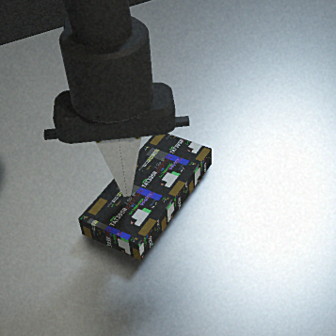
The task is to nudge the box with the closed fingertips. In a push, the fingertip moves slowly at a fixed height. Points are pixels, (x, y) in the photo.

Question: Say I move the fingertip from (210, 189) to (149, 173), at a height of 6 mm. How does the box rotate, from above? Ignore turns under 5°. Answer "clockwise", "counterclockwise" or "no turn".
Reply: counterclockwise
